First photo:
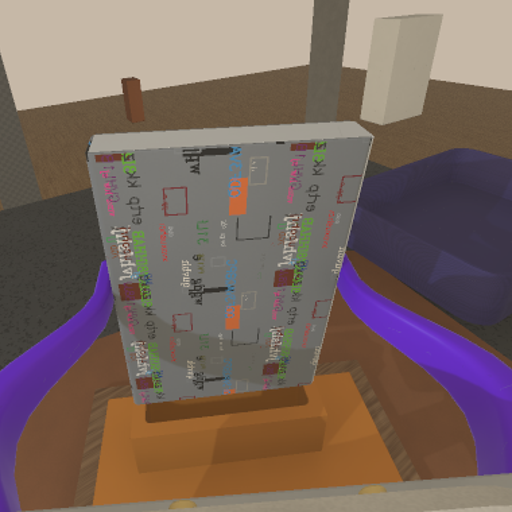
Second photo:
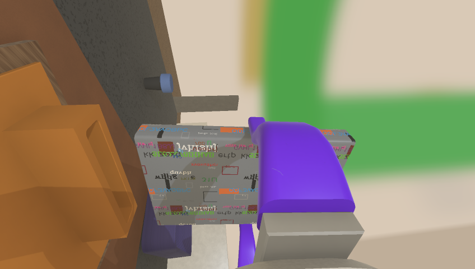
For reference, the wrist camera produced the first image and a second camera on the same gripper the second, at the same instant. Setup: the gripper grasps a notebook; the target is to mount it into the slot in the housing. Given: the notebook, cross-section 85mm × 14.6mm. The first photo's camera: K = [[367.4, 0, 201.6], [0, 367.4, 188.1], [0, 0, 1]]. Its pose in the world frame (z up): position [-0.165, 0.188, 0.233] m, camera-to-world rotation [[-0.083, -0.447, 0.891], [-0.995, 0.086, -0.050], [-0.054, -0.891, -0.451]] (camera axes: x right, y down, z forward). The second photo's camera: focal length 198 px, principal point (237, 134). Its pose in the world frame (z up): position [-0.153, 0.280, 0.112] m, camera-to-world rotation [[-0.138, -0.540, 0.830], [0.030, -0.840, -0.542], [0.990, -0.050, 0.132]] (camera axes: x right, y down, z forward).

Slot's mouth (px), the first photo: (226, 398)
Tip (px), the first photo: (222, 380)
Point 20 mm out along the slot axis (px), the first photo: (225, 374)
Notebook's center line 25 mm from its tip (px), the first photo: (223, 347)
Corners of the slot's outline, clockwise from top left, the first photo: (146, 393), (300, 376), (309, 403), (145, 423)
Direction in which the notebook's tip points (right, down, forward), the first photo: [0.01, 0.85, 0.52]
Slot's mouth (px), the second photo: (114, 177)
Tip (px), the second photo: (151, 181)
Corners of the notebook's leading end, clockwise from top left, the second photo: (142, 122), (162, 209), (157, 226), (132, 136)
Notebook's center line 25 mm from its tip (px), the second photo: (187, 181)
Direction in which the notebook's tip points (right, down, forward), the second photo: [-1.00, -0.02, -0.08]
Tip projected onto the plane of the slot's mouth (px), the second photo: (108, 184)
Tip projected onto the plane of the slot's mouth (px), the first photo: (224, 414)

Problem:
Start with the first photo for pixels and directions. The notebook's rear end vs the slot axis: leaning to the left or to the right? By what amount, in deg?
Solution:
2 degrees right

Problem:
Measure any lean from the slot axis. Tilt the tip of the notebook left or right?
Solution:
Right

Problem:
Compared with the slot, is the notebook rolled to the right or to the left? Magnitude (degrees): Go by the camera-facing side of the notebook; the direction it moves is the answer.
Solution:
1 degree right

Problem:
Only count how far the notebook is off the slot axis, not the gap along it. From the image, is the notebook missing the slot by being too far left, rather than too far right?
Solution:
Yes

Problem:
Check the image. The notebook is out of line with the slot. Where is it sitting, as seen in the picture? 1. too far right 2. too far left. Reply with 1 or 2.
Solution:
2

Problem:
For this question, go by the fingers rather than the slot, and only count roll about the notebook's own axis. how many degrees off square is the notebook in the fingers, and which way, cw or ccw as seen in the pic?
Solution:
3° ccw

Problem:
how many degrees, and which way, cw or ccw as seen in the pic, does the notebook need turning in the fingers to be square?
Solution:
3° cw

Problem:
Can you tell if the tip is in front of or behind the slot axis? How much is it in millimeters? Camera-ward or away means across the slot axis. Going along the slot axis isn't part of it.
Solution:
8 mm in front

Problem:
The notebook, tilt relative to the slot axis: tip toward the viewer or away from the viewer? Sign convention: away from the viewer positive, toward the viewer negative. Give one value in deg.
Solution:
4

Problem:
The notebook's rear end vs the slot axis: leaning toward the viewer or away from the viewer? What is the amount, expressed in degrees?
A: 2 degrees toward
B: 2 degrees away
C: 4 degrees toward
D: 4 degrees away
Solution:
C

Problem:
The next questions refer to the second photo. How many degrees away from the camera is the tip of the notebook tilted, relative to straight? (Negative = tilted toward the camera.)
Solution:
2°

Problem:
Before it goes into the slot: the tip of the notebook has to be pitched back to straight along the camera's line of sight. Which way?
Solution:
Toward the lens

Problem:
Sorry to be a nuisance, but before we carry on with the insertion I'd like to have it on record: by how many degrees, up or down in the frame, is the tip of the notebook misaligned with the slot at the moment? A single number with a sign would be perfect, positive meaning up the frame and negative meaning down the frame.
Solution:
+5°

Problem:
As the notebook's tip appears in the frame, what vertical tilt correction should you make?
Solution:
Tip tilted down
